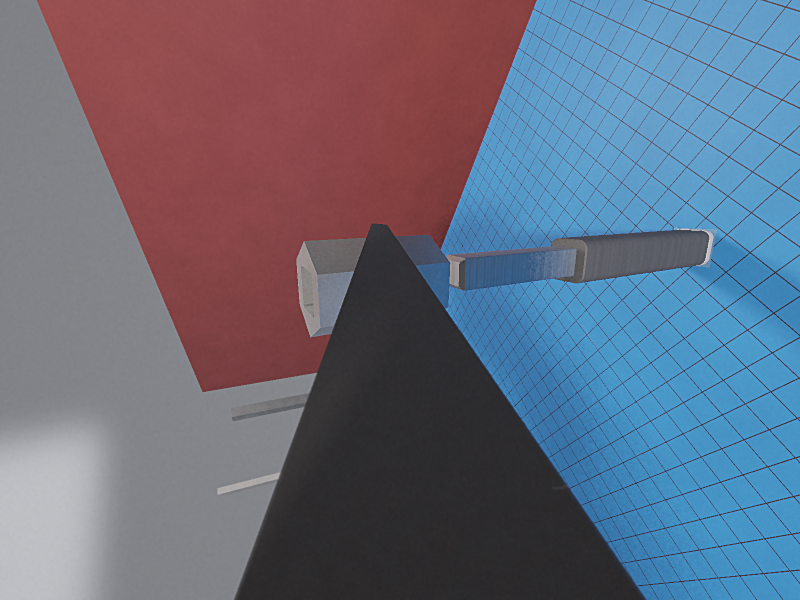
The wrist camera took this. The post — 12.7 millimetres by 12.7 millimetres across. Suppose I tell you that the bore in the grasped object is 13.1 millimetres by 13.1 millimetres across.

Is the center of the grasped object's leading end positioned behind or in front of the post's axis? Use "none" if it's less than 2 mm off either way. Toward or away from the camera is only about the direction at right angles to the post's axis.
in front

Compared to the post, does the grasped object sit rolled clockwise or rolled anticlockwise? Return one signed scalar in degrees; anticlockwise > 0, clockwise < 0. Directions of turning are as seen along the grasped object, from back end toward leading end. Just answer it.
-2
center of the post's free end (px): (451, 272)
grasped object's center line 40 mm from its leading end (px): (311, 290)
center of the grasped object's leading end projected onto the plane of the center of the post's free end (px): (470, 272)
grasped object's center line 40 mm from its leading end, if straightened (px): (311, 290)
